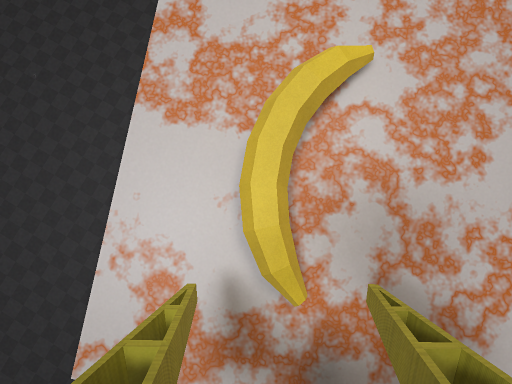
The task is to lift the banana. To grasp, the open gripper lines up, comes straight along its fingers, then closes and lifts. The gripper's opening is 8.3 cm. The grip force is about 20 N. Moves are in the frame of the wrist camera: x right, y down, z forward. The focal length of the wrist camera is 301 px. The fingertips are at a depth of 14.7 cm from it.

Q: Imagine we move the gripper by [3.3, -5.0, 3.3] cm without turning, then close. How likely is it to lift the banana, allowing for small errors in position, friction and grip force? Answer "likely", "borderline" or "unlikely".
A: unlikely
